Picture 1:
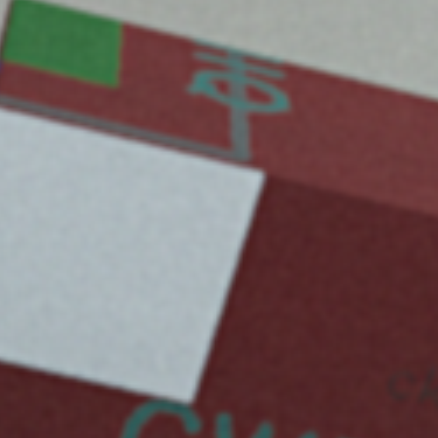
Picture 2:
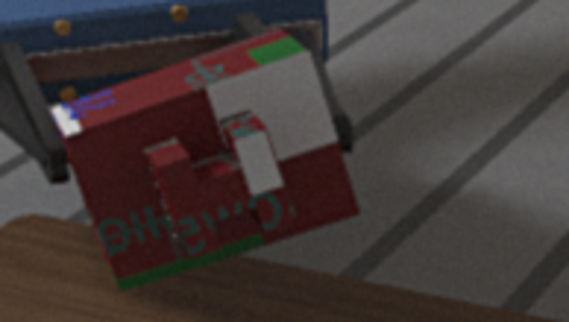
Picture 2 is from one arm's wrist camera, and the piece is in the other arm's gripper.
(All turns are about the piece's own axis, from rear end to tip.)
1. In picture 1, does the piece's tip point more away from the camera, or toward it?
Away

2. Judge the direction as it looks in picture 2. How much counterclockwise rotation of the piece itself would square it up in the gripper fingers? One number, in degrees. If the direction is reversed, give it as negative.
-14.3

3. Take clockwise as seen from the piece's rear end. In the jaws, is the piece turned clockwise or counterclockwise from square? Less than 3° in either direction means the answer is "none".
Clockwise

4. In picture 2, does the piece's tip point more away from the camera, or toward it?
Toward

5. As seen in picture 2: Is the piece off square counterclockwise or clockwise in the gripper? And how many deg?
14.3° counterclockwise
